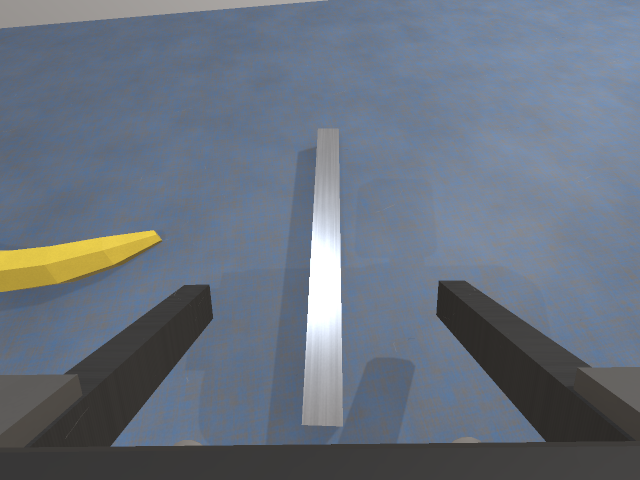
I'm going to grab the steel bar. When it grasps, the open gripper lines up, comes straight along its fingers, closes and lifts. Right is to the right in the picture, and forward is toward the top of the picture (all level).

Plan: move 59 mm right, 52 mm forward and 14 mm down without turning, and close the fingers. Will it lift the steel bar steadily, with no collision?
No

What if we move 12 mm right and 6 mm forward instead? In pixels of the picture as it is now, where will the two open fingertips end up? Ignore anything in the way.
(240, 288) and (458, 284)

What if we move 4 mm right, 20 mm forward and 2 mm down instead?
(229, 265) and (432, 262)
